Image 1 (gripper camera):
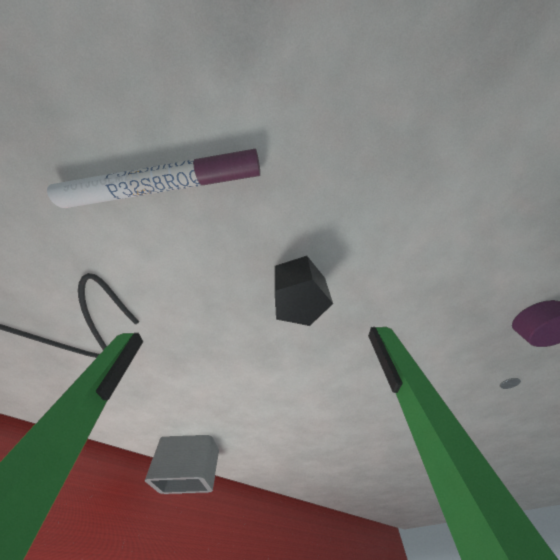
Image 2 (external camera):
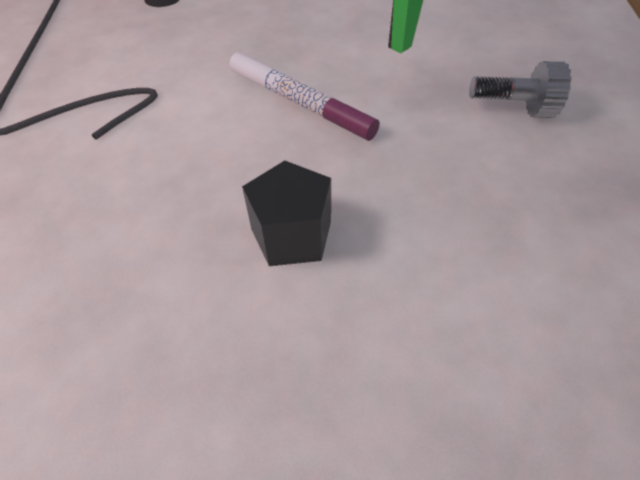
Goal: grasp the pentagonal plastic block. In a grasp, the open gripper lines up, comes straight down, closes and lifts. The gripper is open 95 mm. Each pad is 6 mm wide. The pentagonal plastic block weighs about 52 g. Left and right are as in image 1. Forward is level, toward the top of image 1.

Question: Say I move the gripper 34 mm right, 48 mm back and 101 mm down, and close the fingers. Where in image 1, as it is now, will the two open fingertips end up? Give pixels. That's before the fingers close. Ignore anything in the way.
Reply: (251, 285) and (356, 282)

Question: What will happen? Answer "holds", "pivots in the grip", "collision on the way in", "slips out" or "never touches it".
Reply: holds
